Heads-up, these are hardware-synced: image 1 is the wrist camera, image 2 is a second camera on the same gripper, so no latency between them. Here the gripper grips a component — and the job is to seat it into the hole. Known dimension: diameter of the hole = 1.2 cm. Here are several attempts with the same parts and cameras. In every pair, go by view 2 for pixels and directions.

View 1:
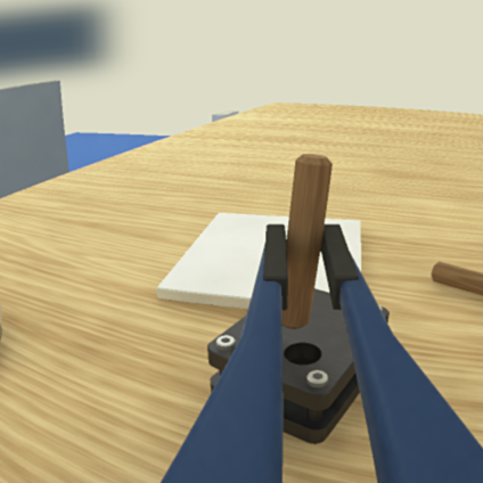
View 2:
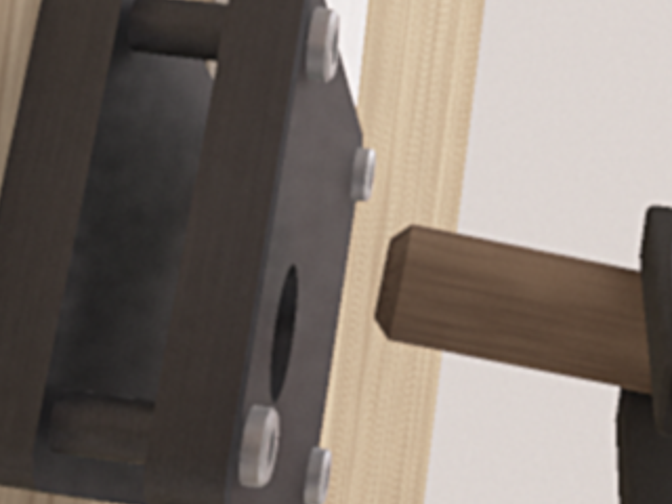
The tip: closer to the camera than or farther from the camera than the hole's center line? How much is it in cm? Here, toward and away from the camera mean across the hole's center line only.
farther, 0.46 cm

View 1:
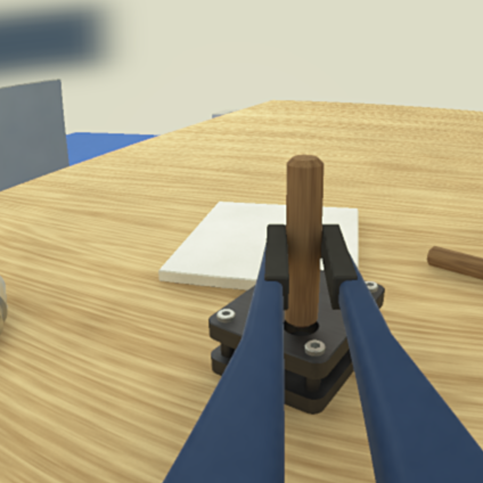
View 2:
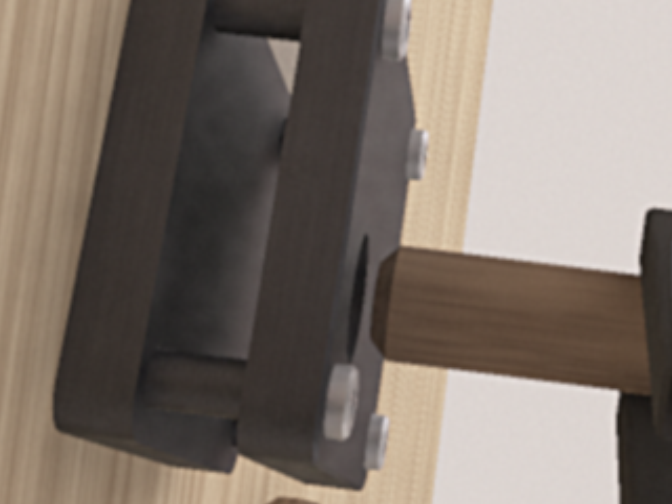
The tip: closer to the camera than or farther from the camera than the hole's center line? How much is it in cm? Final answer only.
0.00 cm

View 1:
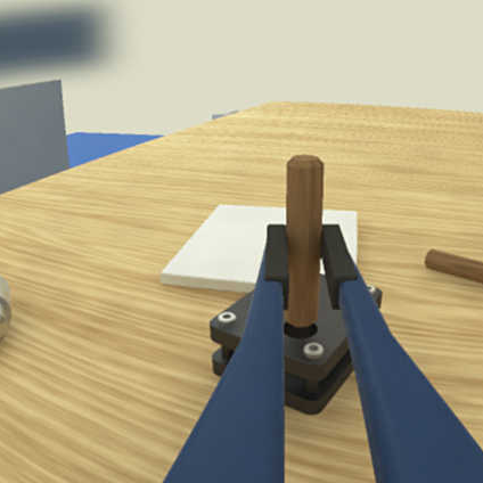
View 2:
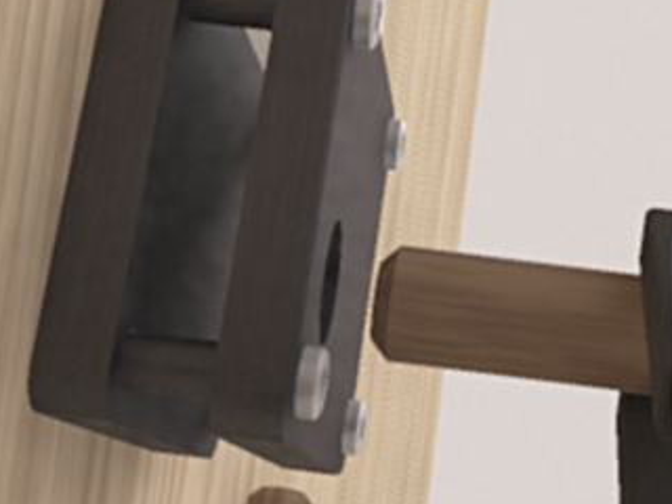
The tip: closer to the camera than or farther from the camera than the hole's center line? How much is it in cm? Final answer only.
closer, 0.23 cm

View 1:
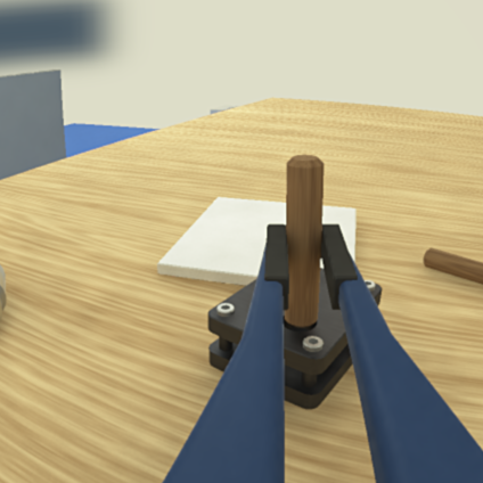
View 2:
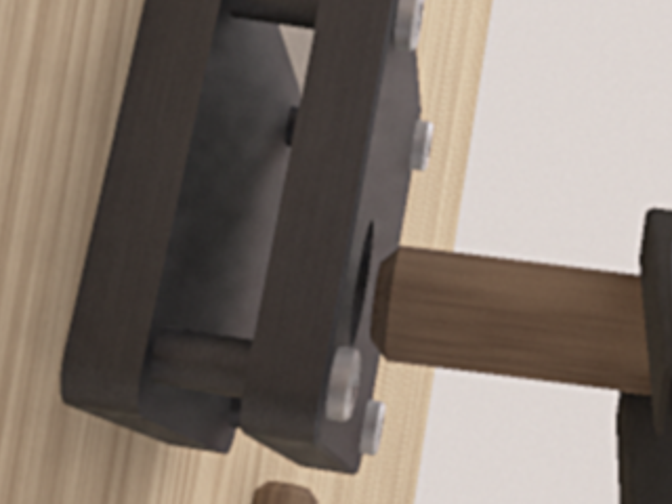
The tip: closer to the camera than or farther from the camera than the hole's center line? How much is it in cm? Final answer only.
closer, 0.21 cm
